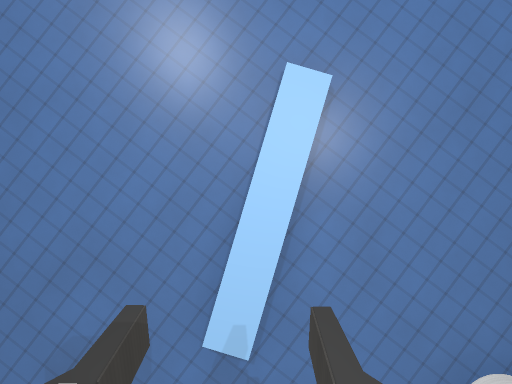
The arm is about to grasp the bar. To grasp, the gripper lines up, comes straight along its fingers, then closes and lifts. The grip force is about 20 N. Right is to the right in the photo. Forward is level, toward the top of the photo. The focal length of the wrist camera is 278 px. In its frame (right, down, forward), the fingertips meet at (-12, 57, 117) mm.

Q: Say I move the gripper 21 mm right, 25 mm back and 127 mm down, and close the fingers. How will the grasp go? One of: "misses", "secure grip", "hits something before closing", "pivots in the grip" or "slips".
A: hits something before closing

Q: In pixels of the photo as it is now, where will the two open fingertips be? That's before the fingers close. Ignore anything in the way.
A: (228, 288) and (306, 289)

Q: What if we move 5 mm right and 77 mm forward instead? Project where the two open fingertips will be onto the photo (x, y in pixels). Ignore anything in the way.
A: (161, 144) and (320, 145)

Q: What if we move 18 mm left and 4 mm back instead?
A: (104, 334) and (265, 336)

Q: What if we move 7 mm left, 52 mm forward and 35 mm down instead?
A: (161, 201) and (284, 202)

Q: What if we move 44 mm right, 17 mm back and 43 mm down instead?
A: (254, 322) and (373, 323)

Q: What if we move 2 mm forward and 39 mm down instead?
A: (175, 290) and (296, 291)

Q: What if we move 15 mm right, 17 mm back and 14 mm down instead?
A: (190, 349) and (335, 351)

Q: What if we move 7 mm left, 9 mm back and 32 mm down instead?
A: (158, 315) and (285, 316)
